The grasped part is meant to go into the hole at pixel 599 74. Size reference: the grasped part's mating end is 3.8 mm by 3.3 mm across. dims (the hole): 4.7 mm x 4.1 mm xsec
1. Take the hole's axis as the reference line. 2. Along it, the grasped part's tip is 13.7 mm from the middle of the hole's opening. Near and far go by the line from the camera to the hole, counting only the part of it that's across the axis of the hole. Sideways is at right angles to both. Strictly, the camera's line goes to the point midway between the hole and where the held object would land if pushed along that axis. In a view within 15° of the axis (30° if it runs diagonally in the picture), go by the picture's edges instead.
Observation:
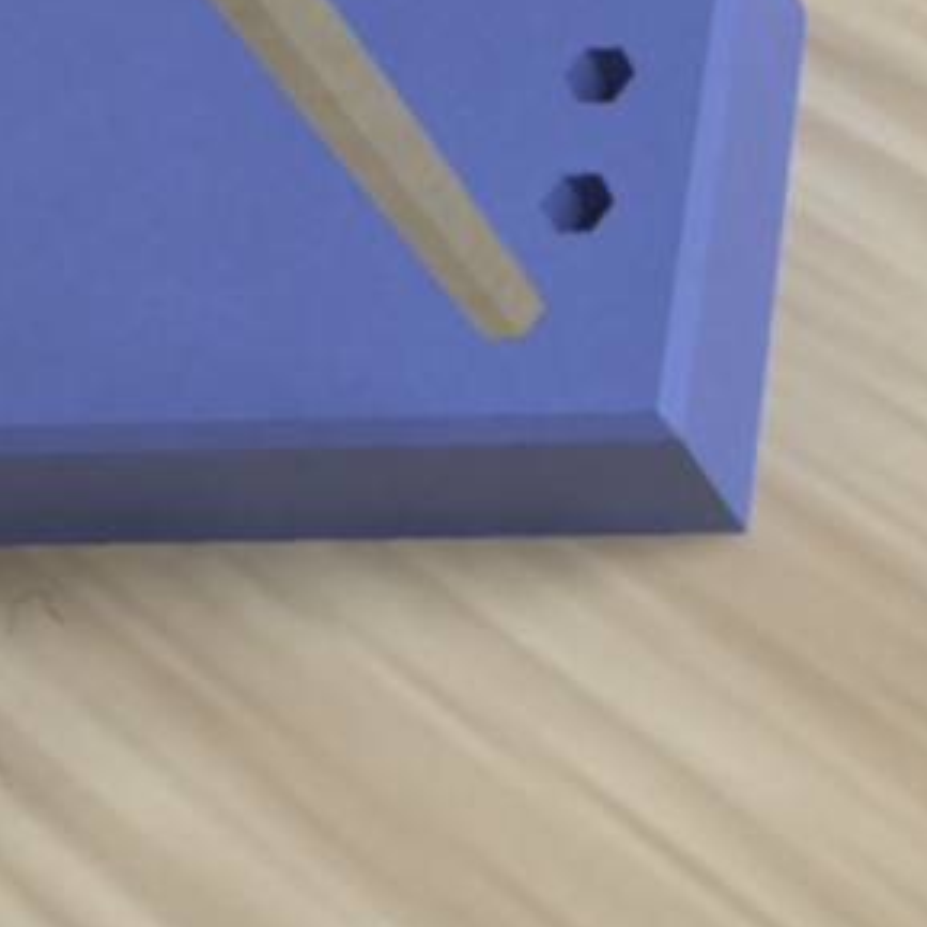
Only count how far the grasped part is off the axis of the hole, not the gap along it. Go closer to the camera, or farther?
Farther.
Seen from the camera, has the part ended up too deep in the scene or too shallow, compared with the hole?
Too shallow
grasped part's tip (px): [510, 310]
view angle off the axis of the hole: 38.0°
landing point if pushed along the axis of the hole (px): [593, 418]
